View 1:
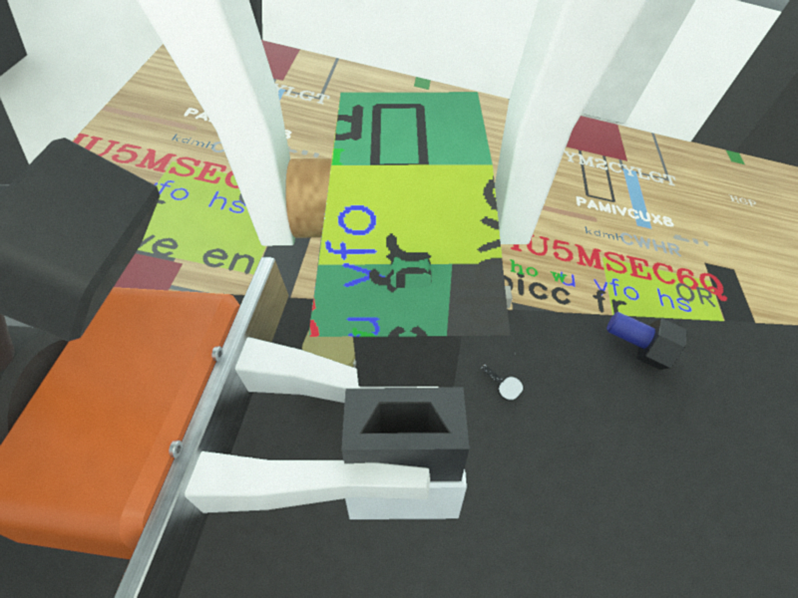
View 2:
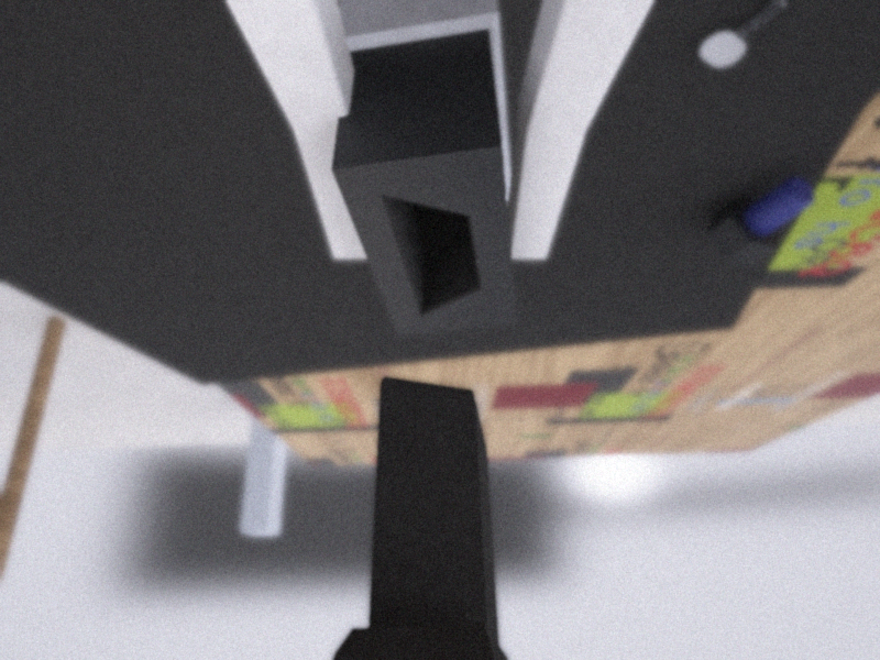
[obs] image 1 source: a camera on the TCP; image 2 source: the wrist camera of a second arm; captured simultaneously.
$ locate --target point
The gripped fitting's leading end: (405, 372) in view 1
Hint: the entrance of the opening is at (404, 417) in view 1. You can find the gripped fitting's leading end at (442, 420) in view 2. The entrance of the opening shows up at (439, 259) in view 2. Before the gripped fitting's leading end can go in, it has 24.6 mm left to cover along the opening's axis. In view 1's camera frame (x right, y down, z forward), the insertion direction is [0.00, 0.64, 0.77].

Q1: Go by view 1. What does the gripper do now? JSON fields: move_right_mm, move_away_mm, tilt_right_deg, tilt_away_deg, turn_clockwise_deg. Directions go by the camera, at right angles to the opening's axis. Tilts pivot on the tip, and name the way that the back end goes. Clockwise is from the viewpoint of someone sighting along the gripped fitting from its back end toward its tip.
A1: {"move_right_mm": 0.0, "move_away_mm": 0.0, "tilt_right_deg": 0, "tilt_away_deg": 0, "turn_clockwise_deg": 0}
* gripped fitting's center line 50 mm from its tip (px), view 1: (408, 229)
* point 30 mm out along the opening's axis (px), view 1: (406, 361)
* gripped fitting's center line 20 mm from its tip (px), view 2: (446, 607)
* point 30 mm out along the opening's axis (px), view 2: (443, 464)
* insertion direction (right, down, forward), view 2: [-0.01, -0.83, 0.56]
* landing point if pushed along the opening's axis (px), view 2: (439, 259)
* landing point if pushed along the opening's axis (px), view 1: (404, 417)
